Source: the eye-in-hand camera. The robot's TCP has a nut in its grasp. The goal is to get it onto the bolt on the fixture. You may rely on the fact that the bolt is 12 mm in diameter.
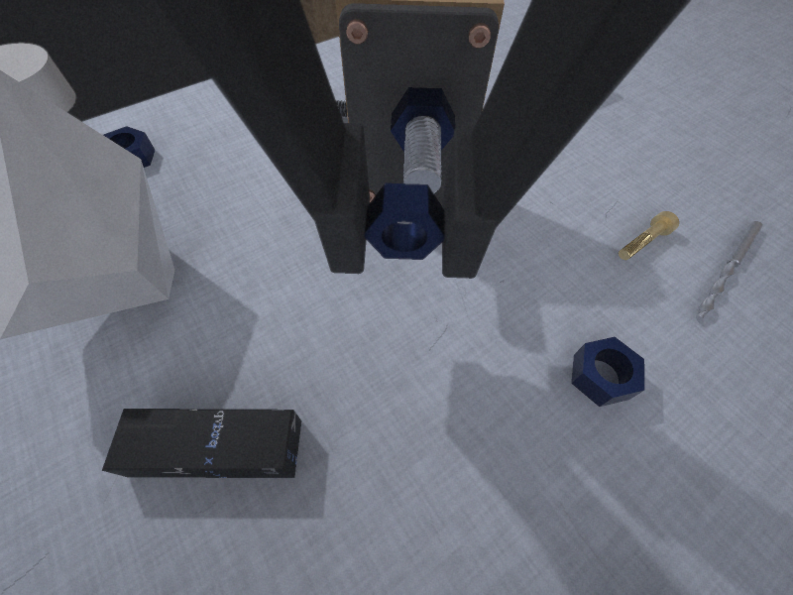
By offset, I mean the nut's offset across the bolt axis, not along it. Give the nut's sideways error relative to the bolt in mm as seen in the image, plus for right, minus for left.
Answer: -4.8 mm

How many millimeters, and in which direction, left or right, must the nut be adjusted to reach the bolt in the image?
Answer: 4.8 mm, right

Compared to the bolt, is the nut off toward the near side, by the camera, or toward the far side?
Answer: Toward the near side, 4.6 mm.
